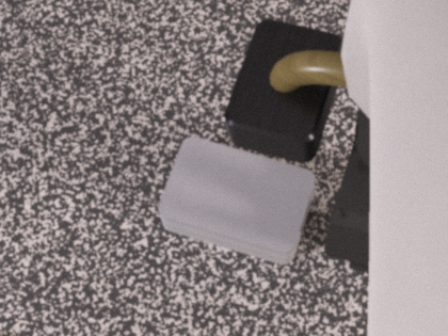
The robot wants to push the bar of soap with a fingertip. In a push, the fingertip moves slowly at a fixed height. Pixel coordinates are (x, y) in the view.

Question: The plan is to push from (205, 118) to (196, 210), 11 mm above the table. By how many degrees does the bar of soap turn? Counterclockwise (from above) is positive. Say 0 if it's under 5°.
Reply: 41
